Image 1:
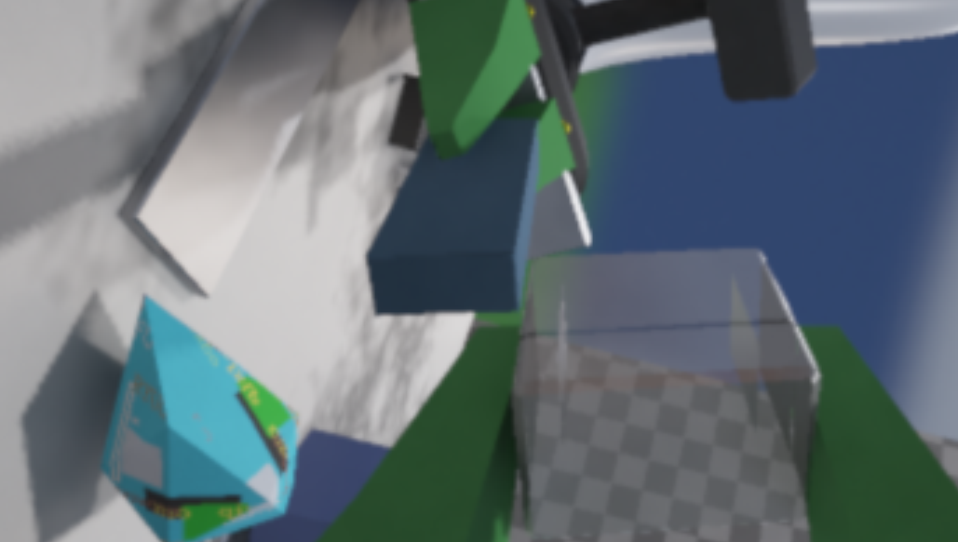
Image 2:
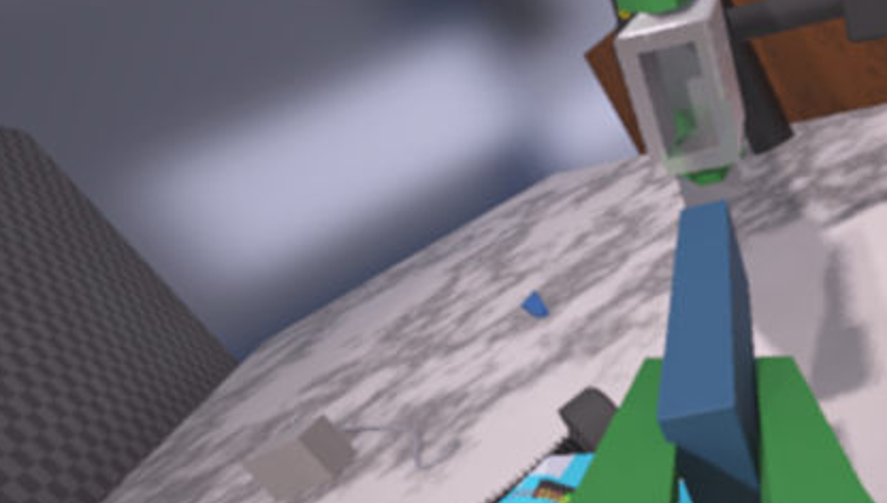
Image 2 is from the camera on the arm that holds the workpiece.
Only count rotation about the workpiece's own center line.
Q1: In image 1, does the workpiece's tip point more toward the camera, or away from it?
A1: Toward
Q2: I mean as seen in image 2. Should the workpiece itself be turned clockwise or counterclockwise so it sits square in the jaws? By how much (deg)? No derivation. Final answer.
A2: Clockwise, 14.1 degrees
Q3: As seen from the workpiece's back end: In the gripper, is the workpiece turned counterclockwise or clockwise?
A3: Counterclockwise
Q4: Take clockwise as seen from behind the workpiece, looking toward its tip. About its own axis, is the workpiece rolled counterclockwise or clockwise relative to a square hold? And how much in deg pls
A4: Counterclockwise, 14.1 degrees
